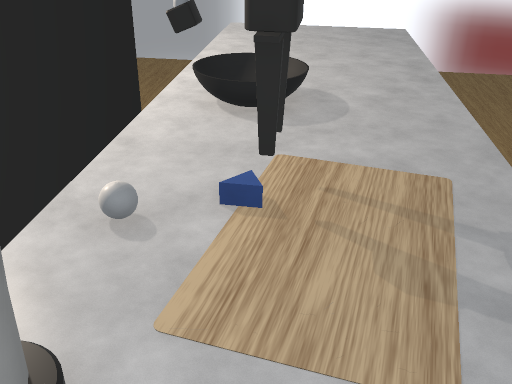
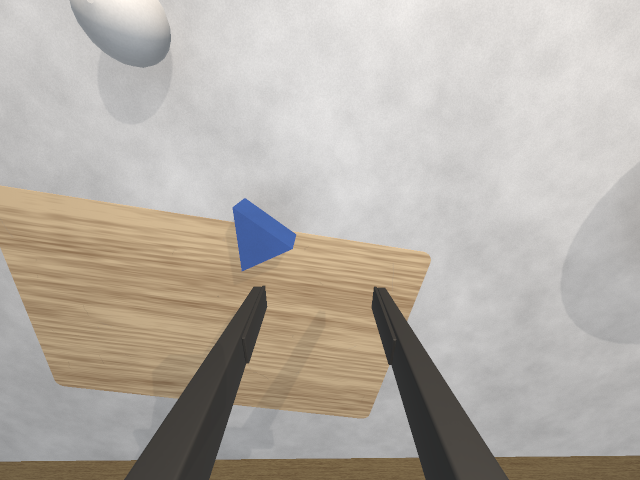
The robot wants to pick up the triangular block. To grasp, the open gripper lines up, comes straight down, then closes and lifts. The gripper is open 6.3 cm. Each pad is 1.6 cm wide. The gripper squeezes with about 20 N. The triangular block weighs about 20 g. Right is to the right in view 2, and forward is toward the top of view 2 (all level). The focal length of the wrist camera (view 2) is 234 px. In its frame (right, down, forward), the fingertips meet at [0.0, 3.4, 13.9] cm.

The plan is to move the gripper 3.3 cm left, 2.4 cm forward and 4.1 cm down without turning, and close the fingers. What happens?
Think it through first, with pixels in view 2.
Open fingertips: [230, 232] and [318, 233]
Their height above the table: 1.1 cm
Way in: clear.
The fingers overlap it by 1.5 cm from their tips.
Width at the pads: 3.5 cm
Once gripped, the pads press on it head-on.
Weight: about 20 g
Center of mass: [260, 236], 0.5 cm horizontally from the middle of where it's gripped
The pads can hold that.
Answer: It's held firmly, and lifts cleanly.

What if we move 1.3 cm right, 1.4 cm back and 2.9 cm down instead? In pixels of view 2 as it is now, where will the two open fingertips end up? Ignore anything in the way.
[294, 287] and [380, 288]

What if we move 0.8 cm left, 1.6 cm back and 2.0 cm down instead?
[263, 297] and [353, 298]
